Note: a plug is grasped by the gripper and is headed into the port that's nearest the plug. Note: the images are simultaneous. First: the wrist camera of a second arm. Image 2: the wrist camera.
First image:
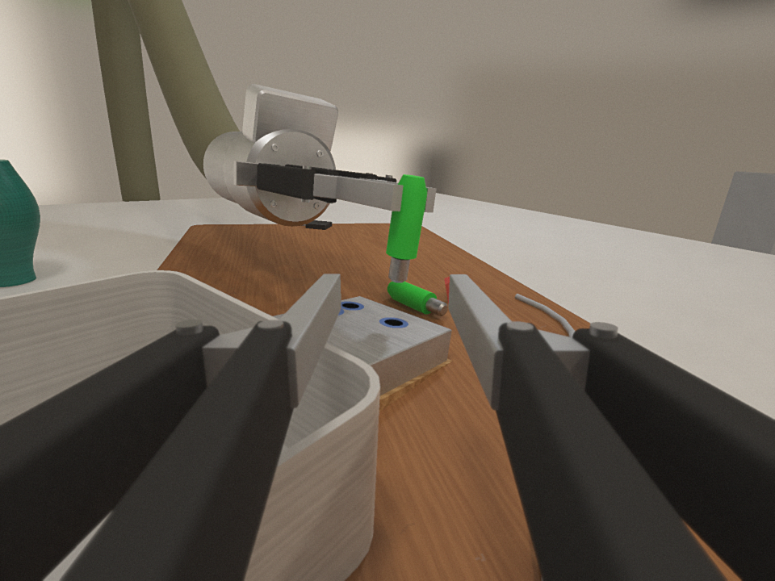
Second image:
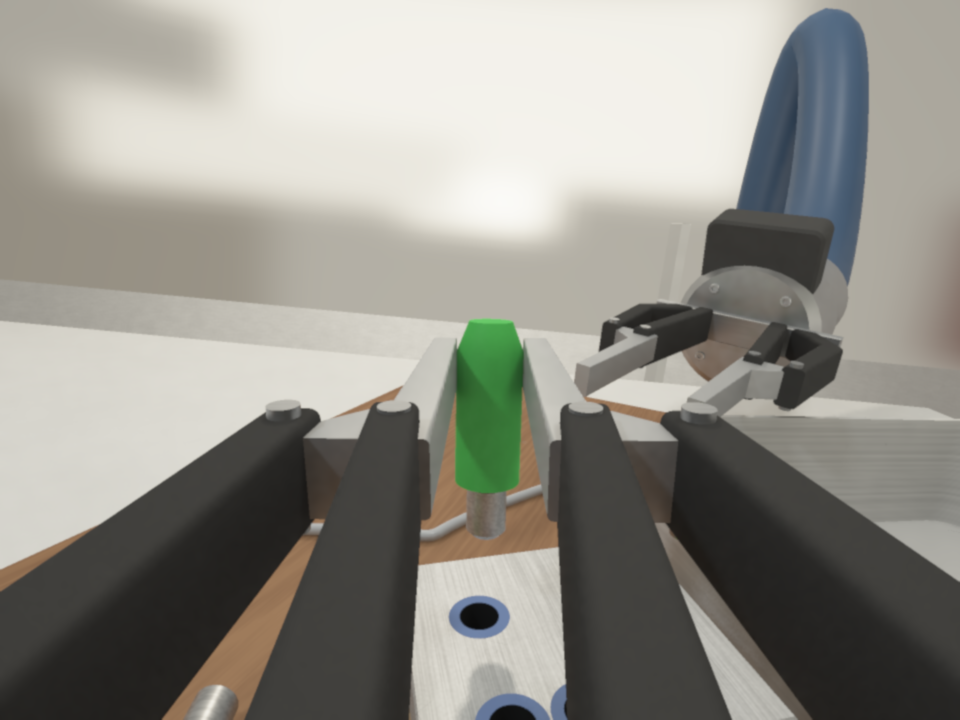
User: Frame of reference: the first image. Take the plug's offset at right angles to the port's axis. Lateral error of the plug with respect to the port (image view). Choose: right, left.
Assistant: Left
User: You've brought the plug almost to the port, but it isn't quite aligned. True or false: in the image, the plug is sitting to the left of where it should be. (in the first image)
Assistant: True
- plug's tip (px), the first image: (397, 280)
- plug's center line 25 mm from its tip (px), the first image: (404, 233)
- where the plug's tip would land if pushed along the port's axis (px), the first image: (392, 323)
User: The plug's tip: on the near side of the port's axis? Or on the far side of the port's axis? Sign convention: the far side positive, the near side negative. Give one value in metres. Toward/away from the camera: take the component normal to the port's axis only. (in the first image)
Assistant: -0.0015
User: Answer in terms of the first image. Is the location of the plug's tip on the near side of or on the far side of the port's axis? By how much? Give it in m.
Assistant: near side, 0.0015 m
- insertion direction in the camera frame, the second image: [0.00, 0.97, 0.25]
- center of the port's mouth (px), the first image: (393, 322)
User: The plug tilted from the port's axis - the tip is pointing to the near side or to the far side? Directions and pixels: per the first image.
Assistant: far side
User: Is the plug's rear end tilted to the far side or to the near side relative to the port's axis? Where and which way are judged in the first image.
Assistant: near side
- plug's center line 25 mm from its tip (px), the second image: (488, 436)
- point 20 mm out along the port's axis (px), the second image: (479, 547)
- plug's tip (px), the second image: (485, 532)
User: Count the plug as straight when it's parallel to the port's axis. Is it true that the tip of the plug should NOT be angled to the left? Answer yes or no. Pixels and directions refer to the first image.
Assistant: yes
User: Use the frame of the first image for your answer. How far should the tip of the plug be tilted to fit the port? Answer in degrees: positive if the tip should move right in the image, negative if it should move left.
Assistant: +2°
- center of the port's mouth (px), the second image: (479, 616)
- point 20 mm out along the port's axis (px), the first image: (398, 287)
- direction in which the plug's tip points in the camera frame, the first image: [-0.14, 0.93, 0.34]
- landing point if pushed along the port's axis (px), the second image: (485, 614)
